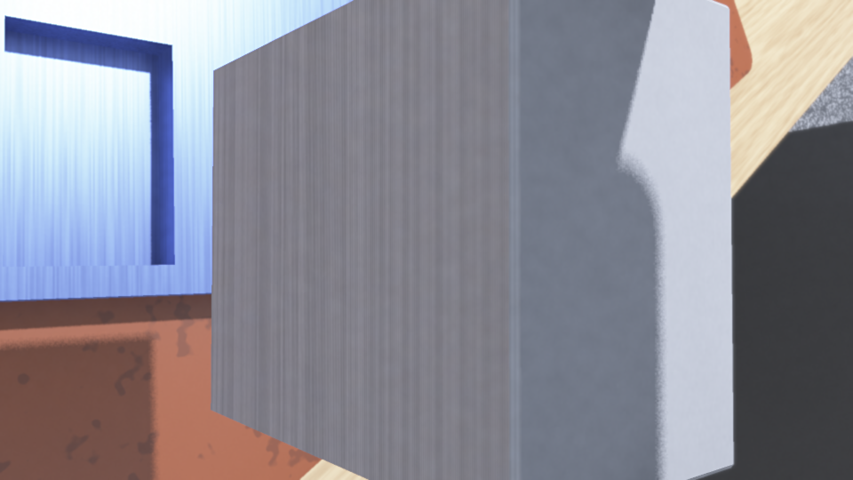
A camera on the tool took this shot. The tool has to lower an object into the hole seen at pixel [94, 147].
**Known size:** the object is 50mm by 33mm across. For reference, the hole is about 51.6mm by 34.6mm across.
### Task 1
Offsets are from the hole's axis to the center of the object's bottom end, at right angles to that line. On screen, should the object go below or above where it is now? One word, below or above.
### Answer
above
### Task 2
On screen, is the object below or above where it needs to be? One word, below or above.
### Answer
below
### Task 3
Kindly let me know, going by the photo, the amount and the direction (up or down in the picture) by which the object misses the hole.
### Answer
Down, 28.4 mm
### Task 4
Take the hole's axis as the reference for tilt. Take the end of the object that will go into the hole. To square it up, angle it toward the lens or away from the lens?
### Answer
Toward the lens
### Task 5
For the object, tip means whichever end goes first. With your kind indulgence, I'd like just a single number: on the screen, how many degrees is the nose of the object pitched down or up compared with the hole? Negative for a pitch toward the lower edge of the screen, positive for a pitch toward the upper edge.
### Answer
+3°
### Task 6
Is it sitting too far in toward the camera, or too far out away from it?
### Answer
Too far out away from it
